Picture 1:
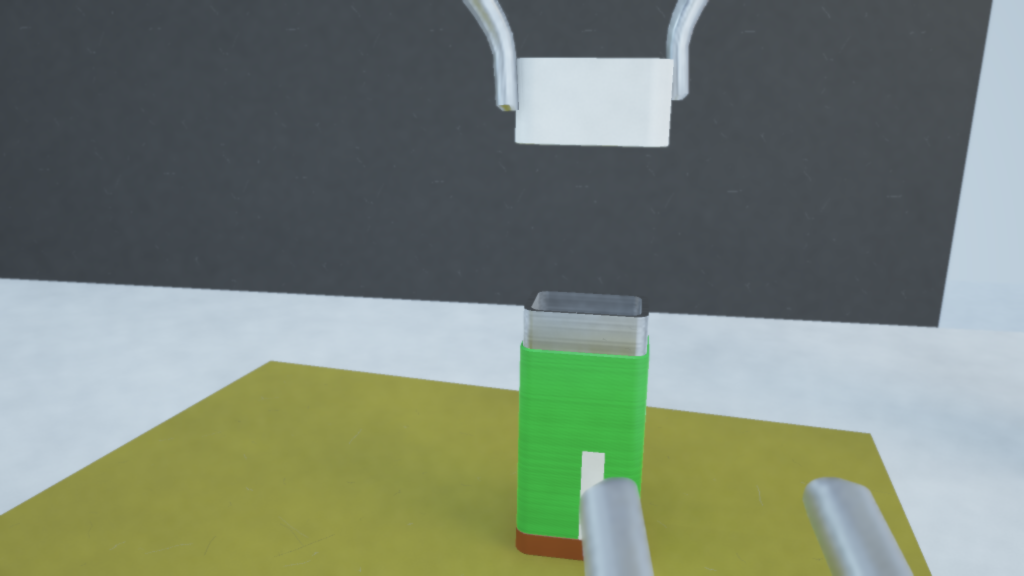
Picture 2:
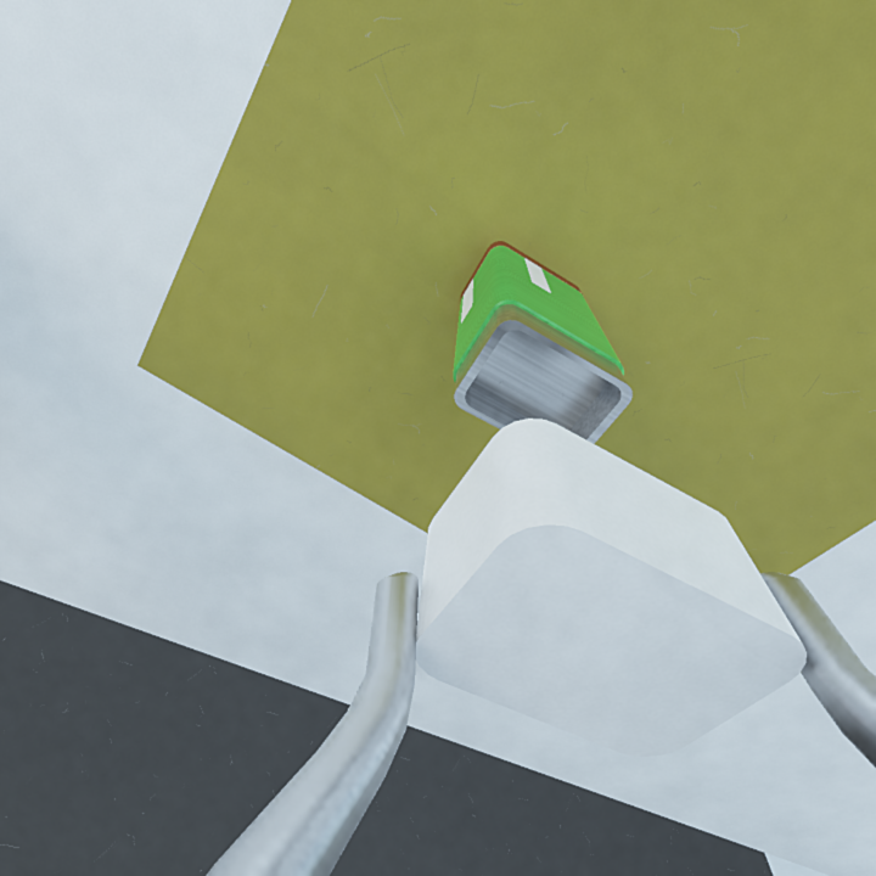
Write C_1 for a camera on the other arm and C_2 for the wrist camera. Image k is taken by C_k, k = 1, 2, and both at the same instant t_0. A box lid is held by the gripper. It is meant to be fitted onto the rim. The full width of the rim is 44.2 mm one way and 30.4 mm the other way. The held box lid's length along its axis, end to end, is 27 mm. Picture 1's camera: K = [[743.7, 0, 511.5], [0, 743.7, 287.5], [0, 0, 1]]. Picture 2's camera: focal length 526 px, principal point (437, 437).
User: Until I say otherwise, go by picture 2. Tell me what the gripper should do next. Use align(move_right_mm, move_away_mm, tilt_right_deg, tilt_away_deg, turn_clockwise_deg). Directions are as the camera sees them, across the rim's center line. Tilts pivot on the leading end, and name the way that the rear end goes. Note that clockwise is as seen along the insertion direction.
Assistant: align(-0.5, -0.5, 0, 0, 0)
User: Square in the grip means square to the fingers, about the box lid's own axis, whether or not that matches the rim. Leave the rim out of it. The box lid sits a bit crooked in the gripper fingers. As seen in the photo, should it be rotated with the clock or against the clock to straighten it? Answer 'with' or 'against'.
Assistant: against
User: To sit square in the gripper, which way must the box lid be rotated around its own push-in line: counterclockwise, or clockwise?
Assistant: It must be rotated counterclockwise, by 29 degrees.
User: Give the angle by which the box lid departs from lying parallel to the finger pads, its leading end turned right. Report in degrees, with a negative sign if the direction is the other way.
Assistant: 4
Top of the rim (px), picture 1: (587, 302)
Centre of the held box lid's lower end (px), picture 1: (592, 142)
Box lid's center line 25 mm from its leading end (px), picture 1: (595, 67)
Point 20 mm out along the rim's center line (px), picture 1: (589, 249)
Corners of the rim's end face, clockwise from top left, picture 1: (533, 289), (648, 295), (649, 318), (521, 310)
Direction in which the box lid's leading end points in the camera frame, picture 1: [-0.01, 0.97, 0.25]
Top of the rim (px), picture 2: (542, 396)
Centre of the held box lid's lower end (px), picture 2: (575, 535)
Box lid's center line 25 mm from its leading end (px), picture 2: (601, 648)
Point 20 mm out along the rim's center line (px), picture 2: (550, 432)
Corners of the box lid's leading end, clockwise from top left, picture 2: (517, 402), (748, 527), (618, 636), (414, 543)
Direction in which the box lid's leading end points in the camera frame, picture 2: [0.07, -0.52, 0.85]
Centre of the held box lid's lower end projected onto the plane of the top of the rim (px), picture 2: (544, 398)
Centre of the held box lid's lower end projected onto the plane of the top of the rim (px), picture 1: (585, 302)
